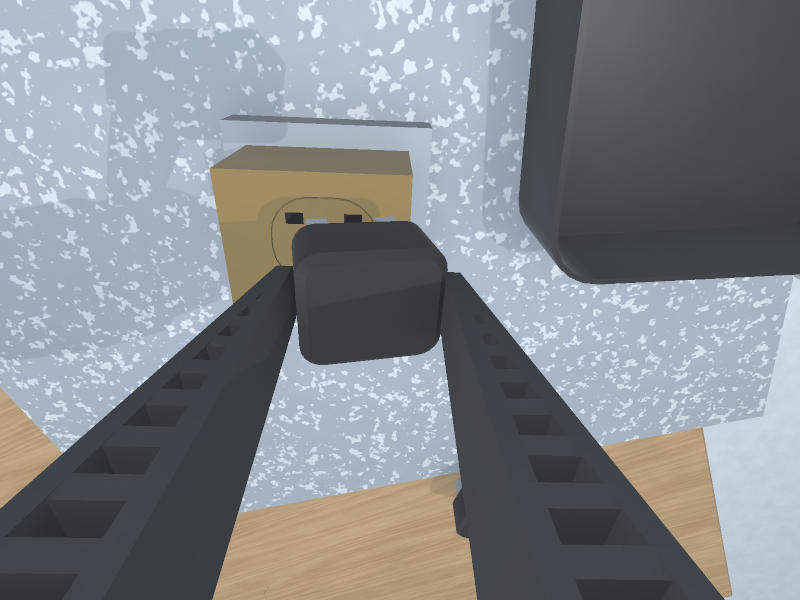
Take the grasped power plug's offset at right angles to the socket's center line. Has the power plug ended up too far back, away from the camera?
No
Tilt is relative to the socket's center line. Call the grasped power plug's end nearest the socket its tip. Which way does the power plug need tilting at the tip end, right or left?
Right
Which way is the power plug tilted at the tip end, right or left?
Left
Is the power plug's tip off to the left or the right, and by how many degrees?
The left, 12°
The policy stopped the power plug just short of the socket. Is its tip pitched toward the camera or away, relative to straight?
Its tip is pitched away from the camera.
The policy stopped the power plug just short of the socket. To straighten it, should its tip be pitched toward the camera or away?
Its tip should be pitched toward the camera.
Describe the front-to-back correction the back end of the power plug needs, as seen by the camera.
Leaning away from the camera
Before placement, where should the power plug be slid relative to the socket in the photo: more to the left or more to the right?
It should be slid more to the left.
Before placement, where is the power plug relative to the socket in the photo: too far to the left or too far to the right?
It's too far to the right.
